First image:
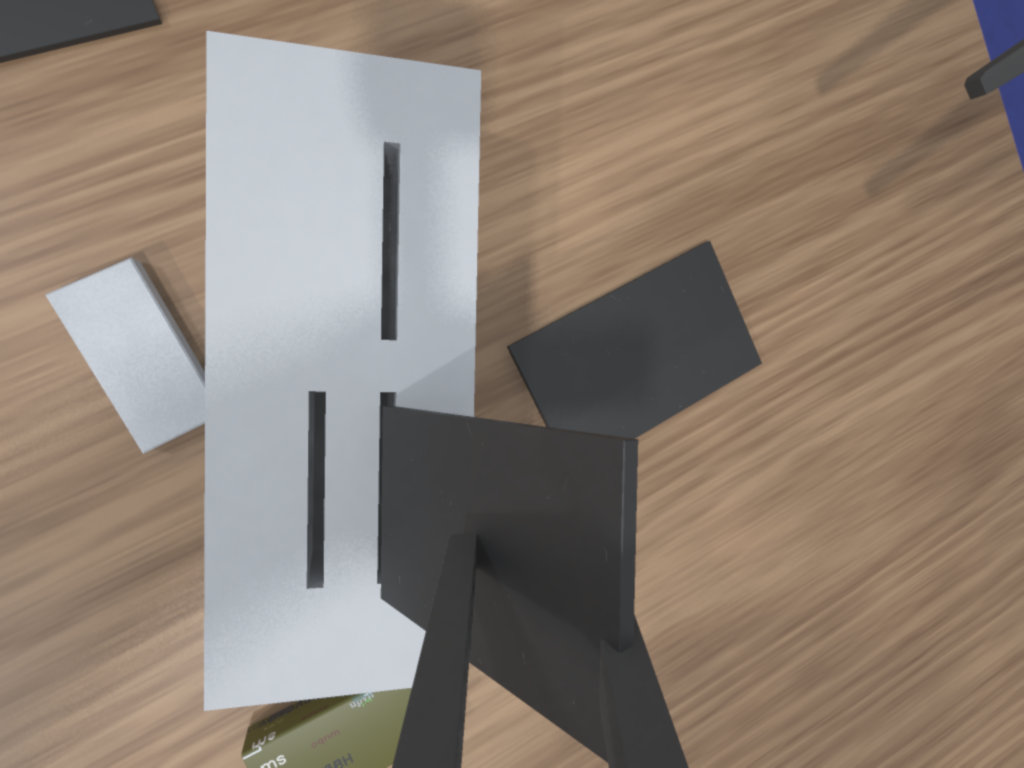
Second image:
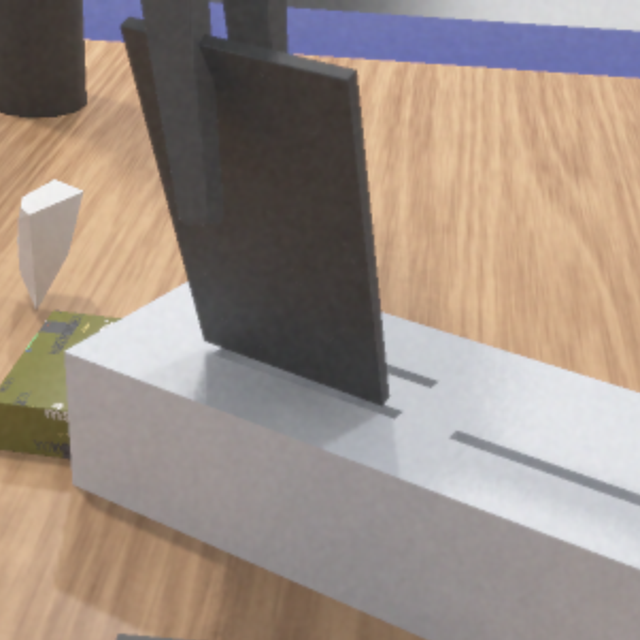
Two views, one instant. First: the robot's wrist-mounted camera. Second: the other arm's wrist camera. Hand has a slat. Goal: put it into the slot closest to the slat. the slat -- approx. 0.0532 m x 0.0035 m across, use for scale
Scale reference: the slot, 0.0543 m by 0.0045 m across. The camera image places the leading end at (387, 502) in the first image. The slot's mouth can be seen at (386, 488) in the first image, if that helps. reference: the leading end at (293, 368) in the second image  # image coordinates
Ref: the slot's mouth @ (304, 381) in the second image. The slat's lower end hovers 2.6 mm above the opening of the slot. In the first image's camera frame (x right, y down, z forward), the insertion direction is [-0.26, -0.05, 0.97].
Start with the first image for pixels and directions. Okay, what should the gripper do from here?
Tilt the slat's tail end 21 degrees left, pivoting on its leading end. Shift the slat 3.3 mm up in the image. Then push it straight in.
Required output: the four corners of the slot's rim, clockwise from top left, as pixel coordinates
(379, 391), (396, 391), (393, 582), (377, 584)
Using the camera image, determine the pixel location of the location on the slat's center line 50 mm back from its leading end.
(488, 545)
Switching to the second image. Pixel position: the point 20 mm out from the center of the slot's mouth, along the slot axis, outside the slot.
(309, 308)
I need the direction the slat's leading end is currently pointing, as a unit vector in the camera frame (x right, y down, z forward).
[0.17, 0.55, 0.82]
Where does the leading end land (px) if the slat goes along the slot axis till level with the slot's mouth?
(293, 377)
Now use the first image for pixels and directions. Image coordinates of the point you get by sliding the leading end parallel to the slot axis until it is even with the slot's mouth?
(386, 499)
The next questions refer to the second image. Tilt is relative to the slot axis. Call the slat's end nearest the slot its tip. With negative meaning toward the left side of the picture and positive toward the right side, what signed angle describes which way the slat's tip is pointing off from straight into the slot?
+10°
